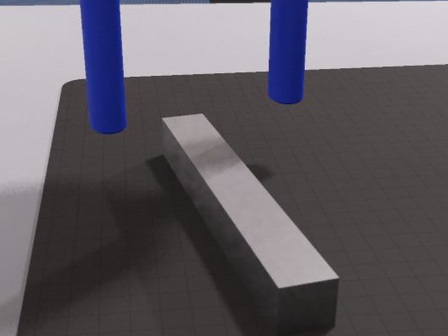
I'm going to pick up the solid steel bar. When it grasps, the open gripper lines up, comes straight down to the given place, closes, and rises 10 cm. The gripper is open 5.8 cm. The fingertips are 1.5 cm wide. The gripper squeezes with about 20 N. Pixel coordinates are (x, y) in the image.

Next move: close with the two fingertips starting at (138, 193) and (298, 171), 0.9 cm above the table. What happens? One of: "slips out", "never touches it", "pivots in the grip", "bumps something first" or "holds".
holds
